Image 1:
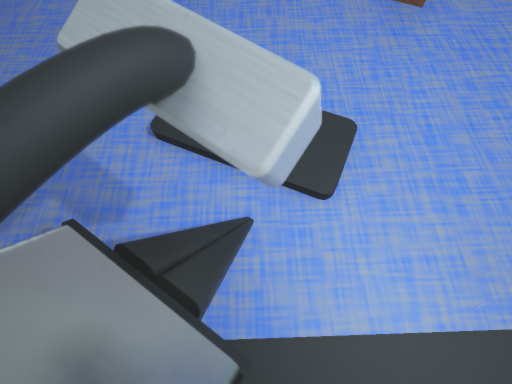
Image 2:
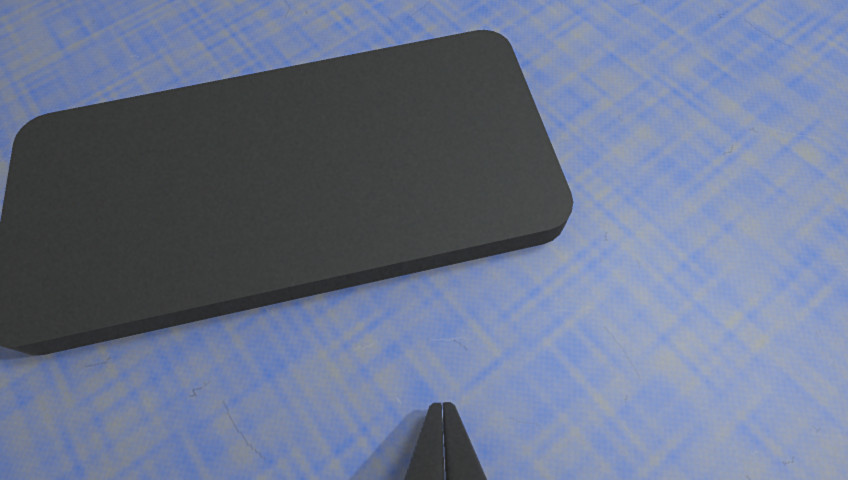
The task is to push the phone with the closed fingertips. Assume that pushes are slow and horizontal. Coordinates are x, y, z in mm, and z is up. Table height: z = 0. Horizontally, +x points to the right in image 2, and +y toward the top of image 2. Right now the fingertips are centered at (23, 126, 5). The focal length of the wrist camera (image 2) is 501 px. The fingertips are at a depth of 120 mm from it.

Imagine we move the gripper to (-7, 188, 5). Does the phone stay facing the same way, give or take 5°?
No.

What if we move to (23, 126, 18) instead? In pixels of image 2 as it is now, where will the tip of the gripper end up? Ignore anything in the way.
(442, 402)

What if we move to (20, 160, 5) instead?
(427, 278)
